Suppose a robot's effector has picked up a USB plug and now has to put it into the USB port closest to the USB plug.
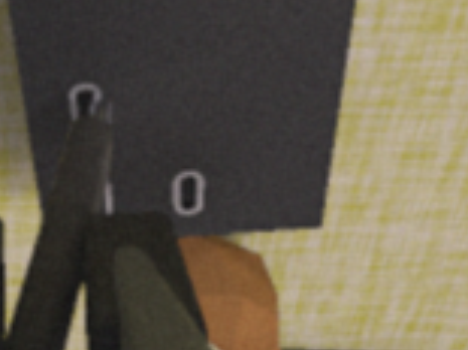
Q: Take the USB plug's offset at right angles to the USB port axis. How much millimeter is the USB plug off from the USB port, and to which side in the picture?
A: 2 mm to the right
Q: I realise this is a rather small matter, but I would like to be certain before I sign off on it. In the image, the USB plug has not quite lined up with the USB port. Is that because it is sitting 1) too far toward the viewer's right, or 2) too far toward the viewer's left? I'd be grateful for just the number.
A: 1
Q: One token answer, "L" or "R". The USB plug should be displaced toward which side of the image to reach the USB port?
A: L
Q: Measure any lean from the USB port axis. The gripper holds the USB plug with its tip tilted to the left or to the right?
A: The tip is tilted to the right.
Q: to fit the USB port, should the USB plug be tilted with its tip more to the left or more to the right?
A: left
